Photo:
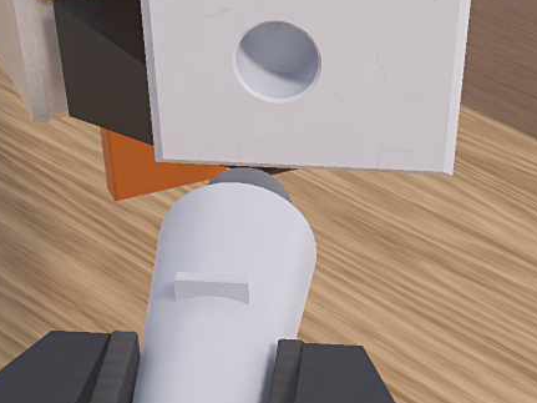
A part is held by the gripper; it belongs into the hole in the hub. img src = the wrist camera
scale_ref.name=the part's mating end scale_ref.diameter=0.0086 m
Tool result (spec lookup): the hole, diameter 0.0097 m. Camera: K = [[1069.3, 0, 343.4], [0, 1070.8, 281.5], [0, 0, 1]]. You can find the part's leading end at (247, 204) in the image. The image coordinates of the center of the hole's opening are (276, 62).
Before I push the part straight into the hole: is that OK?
Yes. It's lined up and straight, so guide it straight in.

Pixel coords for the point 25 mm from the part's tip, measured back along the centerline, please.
(208, 387)

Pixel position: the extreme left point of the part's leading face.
(204, 195)

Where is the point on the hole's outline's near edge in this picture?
(284, 24)

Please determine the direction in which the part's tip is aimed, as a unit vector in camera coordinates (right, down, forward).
[0.04, -0.61, 0.79]

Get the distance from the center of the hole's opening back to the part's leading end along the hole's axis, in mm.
30.0 mm

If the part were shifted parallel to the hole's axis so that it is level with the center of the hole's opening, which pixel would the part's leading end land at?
(276, 62)
